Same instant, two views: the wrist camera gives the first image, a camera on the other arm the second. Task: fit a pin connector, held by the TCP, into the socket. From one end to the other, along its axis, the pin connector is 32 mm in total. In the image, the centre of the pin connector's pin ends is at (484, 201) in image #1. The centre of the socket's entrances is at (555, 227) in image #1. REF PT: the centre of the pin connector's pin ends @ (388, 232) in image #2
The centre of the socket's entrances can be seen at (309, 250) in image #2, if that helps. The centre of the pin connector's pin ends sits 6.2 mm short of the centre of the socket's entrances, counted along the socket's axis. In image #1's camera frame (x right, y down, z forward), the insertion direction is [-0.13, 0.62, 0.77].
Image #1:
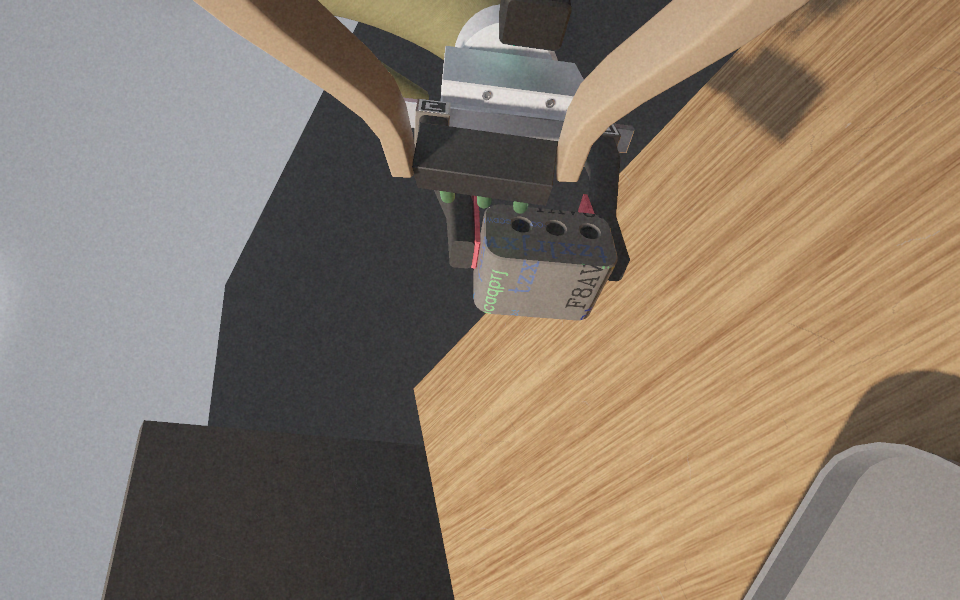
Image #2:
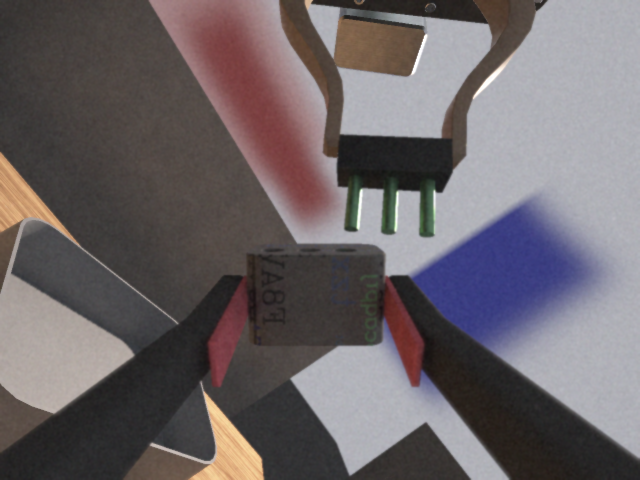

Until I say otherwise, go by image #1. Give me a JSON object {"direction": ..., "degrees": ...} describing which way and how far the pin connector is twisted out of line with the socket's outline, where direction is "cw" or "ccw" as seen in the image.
{"direction": "cw", "degrees": 7}
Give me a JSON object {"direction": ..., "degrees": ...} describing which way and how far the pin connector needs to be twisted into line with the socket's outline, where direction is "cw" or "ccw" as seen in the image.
{"direction": "ccw", "degrees": 7}
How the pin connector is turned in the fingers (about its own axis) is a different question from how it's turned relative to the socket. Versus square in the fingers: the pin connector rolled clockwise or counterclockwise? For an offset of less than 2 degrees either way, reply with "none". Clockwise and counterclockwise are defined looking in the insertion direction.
clockwise
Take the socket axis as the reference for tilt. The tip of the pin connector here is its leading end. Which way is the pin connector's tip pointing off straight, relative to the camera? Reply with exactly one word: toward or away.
away
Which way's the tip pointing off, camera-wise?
Away from the camera.
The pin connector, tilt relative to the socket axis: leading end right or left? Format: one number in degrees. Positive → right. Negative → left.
0
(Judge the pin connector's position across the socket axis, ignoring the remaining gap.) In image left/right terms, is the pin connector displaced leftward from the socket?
Yes
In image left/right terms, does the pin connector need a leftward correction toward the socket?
No
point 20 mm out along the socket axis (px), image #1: (572, 180)
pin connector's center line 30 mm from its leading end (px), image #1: (485, 158)
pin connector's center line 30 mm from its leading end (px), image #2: (392, 153)
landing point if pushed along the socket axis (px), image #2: (387, 251)
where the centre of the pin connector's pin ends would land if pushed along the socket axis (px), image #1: (481, 215)
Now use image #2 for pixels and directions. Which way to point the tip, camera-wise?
Away from the camera.
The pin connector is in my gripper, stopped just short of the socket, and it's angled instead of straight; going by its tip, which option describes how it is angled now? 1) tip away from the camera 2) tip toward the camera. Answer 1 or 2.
2
